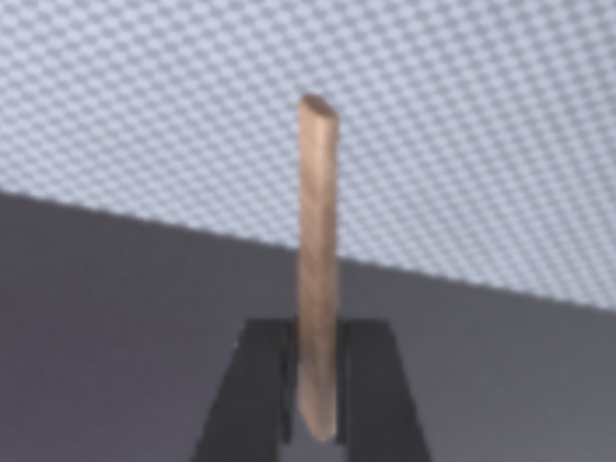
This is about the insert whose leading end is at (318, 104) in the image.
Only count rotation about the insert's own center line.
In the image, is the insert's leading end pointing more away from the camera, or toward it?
Toward
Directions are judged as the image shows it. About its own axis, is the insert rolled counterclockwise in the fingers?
Yes
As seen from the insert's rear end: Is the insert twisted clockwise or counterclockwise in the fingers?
Clockwise
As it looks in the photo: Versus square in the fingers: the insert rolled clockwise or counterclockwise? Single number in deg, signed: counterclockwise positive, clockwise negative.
19.7
